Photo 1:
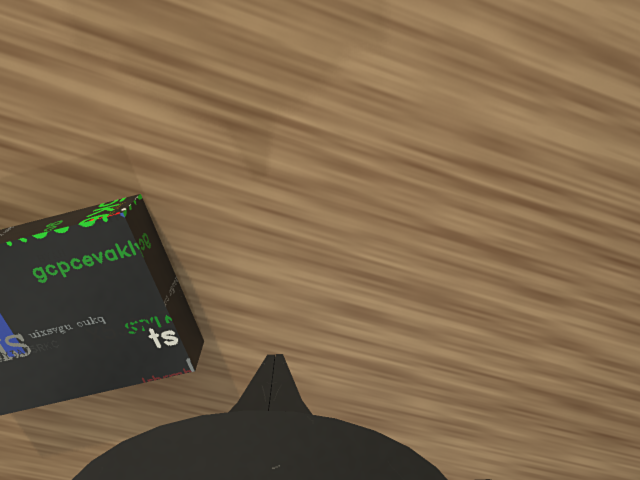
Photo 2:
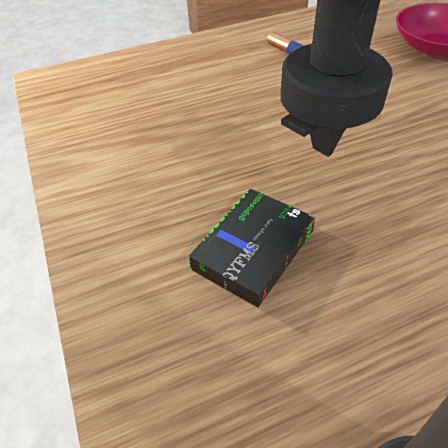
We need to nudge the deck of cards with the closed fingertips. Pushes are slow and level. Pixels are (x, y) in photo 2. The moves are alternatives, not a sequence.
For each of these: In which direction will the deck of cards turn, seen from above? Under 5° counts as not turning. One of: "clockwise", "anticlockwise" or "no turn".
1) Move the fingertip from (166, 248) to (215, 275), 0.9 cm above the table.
anticlockwise
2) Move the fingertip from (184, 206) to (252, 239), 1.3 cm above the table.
no turn
